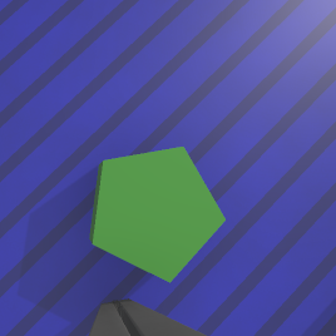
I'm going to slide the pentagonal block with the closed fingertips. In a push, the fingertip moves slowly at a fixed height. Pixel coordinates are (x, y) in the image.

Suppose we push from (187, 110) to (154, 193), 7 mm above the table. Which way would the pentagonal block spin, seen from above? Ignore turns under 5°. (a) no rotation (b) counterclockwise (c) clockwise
a

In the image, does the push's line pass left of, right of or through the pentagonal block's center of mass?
Through it

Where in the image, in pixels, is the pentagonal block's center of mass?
(149, 208)

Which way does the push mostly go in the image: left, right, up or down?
down
